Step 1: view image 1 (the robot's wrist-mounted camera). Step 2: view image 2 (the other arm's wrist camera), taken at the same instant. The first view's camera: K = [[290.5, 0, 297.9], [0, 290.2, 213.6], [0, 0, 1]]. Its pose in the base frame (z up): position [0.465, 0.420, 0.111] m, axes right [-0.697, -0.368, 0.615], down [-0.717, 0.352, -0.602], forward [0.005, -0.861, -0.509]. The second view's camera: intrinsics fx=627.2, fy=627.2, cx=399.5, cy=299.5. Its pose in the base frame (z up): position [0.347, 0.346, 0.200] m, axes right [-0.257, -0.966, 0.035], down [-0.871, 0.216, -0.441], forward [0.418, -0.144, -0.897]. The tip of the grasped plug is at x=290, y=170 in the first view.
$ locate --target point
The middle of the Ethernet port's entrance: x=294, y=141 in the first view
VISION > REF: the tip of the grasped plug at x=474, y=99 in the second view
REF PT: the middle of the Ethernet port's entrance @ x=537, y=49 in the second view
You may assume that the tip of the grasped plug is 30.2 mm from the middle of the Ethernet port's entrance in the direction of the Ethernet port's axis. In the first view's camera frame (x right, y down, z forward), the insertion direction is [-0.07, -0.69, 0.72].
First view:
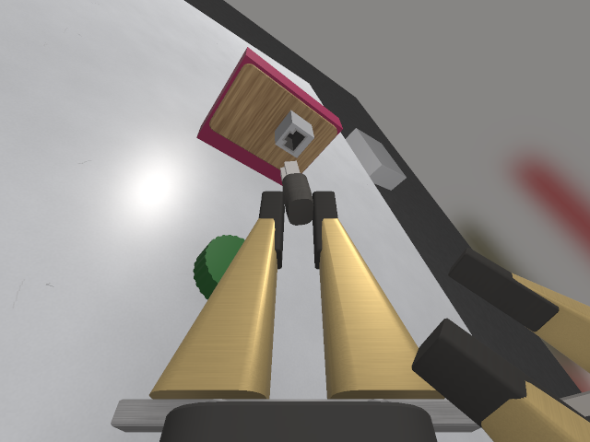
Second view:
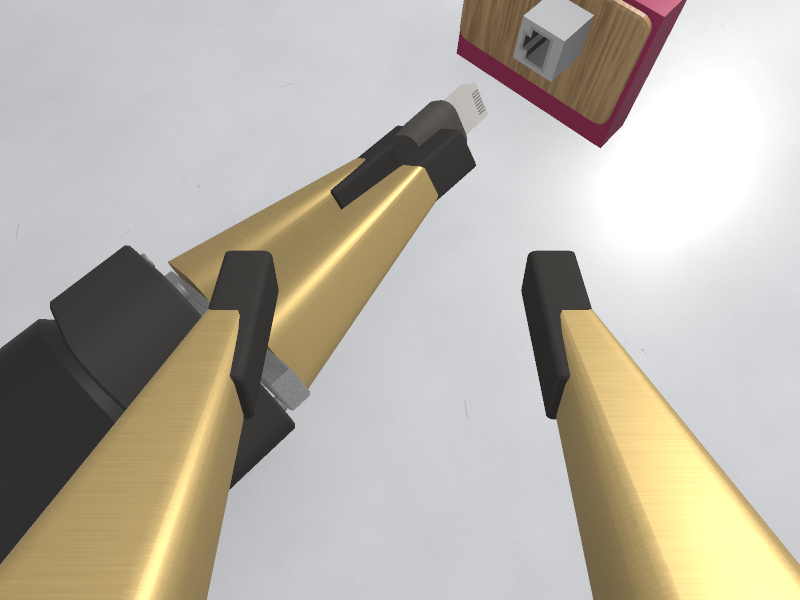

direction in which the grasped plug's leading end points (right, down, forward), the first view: [-0.16, -0.66, 0.73]
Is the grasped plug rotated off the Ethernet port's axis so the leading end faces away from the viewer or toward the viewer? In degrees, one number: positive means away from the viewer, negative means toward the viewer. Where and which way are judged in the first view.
0.7
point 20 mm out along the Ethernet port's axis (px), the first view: x=296, y=158
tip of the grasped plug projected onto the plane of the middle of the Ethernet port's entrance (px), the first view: x=288, y=142
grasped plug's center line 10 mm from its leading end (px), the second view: x=457, y=115
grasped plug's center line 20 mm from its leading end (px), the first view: x=296, y=192
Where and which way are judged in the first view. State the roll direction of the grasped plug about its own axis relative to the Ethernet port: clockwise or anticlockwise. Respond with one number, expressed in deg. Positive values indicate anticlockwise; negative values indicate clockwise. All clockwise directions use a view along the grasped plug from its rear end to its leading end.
38.1
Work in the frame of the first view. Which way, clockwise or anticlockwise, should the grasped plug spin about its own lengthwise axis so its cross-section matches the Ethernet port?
clockwise
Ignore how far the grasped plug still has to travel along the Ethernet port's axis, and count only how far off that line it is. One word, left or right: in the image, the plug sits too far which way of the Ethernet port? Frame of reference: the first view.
left
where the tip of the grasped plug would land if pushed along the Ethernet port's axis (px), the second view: x=529, y=52
